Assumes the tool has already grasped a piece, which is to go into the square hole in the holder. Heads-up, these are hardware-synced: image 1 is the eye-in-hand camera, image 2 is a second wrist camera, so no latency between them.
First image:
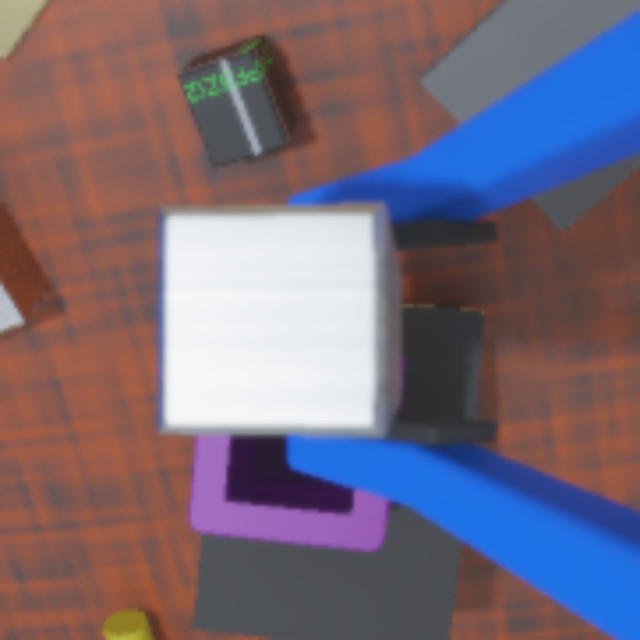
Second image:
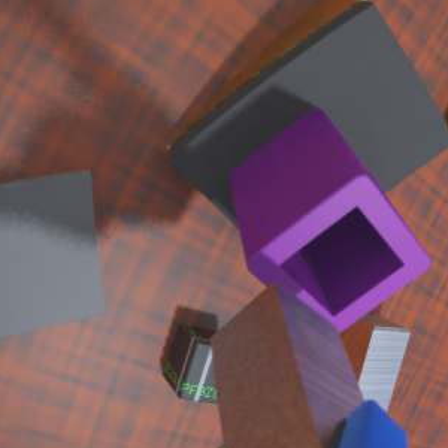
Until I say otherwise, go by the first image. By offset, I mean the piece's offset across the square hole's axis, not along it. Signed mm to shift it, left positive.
9.2 mm

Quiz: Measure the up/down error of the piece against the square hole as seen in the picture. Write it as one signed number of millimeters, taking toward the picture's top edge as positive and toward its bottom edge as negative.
+19.5 mm

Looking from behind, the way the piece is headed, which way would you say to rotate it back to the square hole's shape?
Clockwise.
